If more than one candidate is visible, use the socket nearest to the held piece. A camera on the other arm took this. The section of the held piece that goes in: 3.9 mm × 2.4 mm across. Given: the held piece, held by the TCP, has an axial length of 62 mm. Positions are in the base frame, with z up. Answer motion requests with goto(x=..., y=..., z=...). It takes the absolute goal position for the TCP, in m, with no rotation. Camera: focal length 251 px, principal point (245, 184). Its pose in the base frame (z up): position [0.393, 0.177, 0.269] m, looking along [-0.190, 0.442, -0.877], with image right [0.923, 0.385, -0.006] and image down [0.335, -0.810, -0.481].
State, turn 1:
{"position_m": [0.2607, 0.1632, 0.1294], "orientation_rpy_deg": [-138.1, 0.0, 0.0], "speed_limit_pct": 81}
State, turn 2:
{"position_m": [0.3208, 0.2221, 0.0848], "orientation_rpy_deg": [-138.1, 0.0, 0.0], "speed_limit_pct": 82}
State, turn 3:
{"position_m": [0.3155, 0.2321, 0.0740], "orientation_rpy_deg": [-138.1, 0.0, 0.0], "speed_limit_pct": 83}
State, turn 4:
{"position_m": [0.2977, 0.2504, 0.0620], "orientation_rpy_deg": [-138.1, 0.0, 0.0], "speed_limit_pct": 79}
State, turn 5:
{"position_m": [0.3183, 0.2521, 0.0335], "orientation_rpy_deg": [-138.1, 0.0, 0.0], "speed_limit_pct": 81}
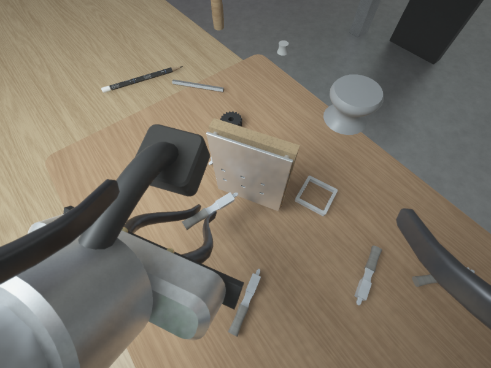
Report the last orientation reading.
[-138.1, 0.0, 0.0]
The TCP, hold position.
goto(x=0.3183, y=0.2521, z=0.0335)
